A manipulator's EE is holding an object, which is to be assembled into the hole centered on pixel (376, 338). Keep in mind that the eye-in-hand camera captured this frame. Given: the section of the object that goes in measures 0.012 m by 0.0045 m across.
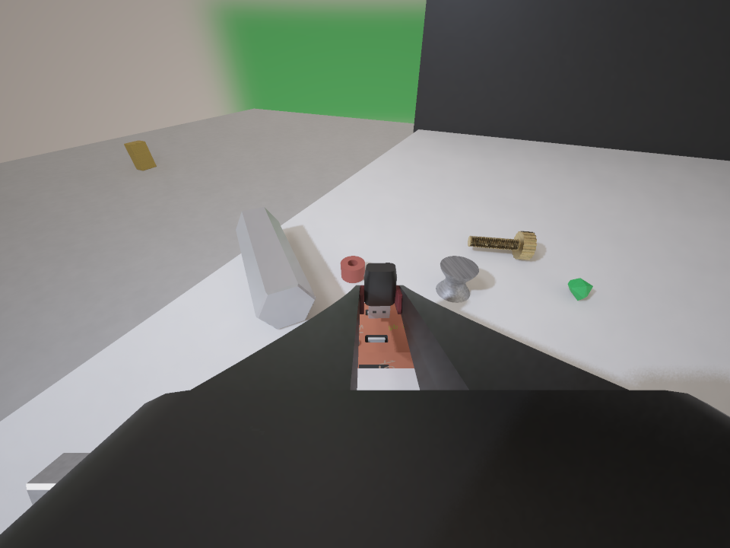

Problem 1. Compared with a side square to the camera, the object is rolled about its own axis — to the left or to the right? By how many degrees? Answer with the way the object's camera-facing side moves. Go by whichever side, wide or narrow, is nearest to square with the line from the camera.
4° right
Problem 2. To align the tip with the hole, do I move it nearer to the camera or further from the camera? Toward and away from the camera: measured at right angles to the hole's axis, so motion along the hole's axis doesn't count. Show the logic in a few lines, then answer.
Tip at (378, 315), hole at (376, 338)
Gap along the axis ≈ 8.3 mm
Pushed straight in, it lands at (378, 325)
Its miss has a component of 13.8 px further from the camera
Scale that way ≈ 1.38 px/mm
Offset = 13.8 / 1.38 = 10.0 mm
Answer: nearer
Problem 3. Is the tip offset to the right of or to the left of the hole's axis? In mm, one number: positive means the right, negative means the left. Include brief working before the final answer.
Tip at (378, 315), hole at (376, 338)
Gap along the axis ≈ 8.3 mm
Pushed straight in, it lands at (378, 325)
Its miss has a component of 1.3 px to the right
Scale that way ≈ 1.74 px/mm
Offset = 1.3 / 1.74 = 0.7 mm
Answer: 0.7
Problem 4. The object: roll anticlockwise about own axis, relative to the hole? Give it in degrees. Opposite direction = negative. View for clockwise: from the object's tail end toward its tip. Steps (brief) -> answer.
Across its tip, its midline runs from (368, 315) to (389, 315)
Matched to the hole, that would run from (368, 315) to (389, 315)
So it's rolled about 0°
Answer: 0
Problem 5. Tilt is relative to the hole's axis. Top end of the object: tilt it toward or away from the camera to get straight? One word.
away
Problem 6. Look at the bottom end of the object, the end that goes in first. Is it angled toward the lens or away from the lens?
away
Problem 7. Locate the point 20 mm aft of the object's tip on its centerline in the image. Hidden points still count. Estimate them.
(379, 291)
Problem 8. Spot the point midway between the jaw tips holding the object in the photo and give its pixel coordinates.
(379, 293)
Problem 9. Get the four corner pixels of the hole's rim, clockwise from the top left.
(365, 334), (387, 334), (388, 342), (365, 342)
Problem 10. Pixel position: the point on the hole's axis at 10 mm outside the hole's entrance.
(377, 327)
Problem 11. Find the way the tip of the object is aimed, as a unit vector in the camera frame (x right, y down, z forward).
[0.01, 0.74, 0.68]
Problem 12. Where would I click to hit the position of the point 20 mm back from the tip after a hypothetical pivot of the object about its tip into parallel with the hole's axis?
(380, 289)
